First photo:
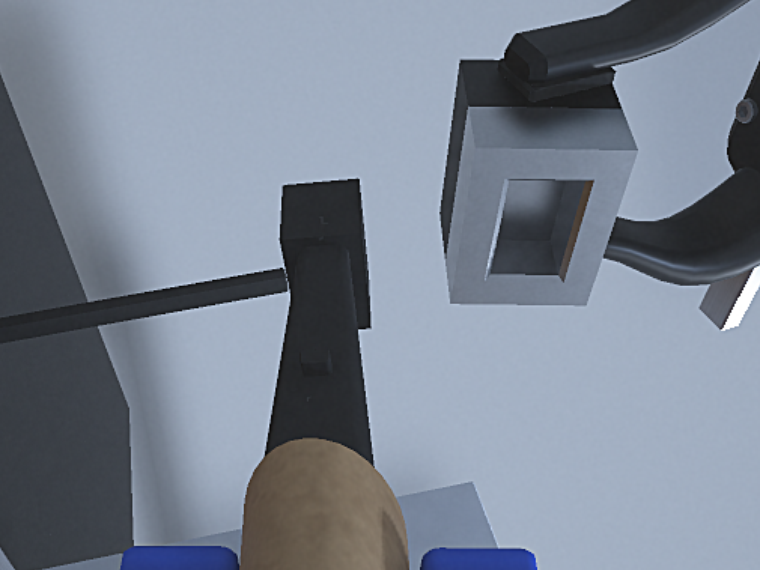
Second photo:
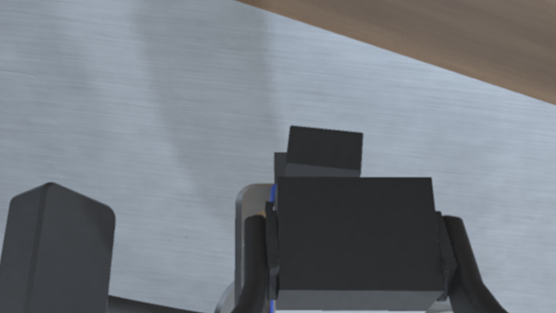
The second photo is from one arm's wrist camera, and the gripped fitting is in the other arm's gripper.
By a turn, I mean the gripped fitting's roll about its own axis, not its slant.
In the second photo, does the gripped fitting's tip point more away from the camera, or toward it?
toward

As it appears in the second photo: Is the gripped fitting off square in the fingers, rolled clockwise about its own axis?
yes

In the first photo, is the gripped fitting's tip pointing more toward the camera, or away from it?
away

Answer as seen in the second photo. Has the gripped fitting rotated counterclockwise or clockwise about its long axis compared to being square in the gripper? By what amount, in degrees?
clockwise, 7 degrees

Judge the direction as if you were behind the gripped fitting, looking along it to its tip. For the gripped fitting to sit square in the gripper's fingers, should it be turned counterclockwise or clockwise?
clockwise
